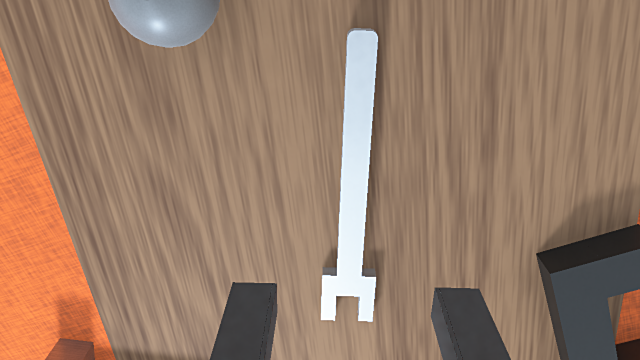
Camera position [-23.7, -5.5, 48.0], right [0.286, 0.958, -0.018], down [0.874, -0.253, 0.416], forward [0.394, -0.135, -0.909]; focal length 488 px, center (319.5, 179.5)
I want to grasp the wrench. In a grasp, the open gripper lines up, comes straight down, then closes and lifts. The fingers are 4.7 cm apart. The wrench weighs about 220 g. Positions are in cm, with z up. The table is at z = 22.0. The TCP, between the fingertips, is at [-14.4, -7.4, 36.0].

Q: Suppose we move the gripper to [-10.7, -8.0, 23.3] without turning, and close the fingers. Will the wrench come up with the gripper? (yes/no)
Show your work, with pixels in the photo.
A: Open fingertips: [309, 209] and [391, 211]
Their height above the table: 1.3 cm
Way in: clear.
Between the pads: nothing. They close 0.4 cm short of it.
Answer: no

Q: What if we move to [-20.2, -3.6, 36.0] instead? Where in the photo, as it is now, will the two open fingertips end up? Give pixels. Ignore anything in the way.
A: [346, 82] and [537, 86]

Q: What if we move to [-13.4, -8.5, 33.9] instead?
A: [263, 287] and [395, 290]

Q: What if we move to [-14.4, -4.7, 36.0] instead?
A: [364, 277] and [523, 281]

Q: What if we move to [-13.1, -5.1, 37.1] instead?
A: [365, 341] and [529, 345]

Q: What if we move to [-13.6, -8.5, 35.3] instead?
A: [254, 311] and [398, 314]

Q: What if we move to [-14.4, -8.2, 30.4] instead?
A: [271, 214] and [386, 217]

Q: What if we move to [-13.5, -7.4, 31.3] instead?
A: [296, 240] and [414, 243]

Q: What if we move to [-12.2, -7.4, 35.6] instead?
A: [299, 341] and [443, 345]
